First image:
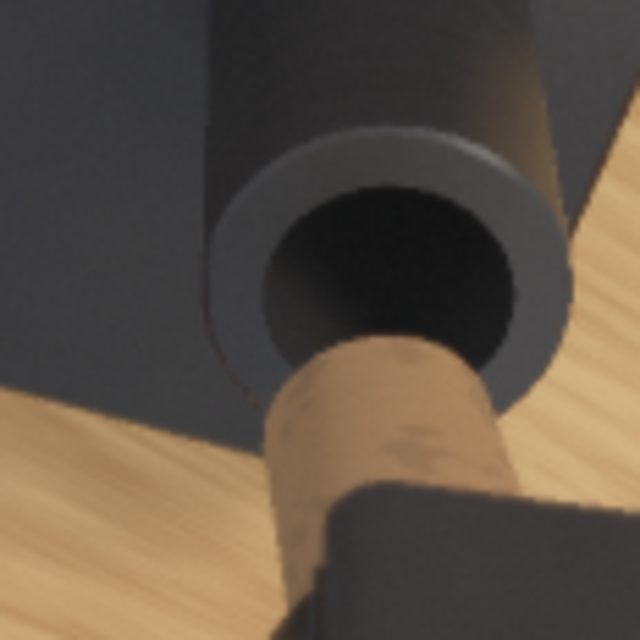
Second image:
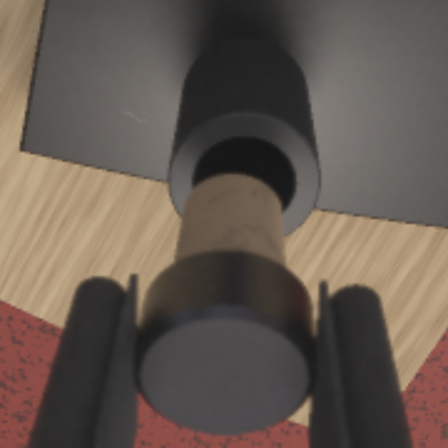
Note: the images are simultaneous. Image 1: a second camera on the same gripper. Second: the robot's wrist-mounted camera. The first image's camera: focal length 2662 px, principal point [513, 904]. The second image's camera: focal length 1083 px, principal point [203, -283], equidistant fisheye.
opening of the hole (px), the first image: [388, 300]
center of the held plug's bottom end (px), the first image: [378, 435]
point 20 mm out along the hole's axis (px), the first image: [403, 504]
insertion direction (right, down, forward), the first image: [-0.07, -0.70, 0.71]
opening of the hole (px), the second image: [244, 183]
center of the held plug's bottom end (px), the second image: [232, 214]
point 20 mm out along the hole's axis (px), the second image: [243, 250]
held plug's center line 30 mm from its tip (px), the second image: [225, 363]
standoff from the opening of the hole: 12 mm
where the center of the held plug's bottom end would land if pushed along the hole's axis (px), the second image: [233, 178]
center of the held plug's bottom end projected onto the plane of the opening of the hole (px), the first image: [371, 320]
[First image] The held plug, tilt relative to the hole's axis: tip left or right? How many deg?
left, 6°
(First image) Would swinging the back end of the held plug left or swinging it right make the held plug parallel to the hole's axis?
left
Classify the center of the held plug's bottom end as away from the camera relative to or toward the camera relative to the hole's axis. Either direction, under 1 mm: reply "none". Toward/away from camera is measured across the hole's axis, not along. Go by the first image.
away
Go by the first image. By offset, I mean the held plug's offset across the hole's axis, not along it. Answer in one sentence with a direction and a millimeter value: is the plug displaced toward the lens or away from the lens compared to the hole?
It is displaced 1 mm away from the lens.
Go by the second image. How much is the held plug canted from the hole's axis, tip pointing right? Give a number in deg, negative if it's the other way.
0
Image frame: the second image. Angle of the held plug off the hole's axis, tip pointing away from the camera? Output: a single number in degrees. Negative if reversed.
-7
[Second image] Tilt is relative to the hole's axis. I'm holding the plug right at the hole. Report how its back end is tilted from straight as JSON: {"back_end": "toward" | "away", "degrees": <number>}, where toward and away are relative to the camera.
{"back_end": "away", "degrees": 7}
